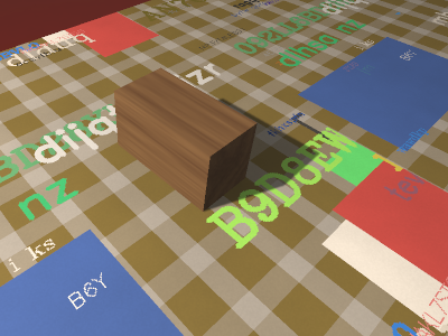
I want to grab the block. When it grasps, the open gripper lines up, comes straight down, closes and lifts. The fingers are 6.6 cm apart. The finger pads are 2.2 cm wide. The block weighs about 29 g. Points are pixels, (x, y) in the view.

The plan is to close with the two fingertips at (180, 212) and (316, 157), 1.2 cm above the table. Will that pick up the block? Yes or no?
No
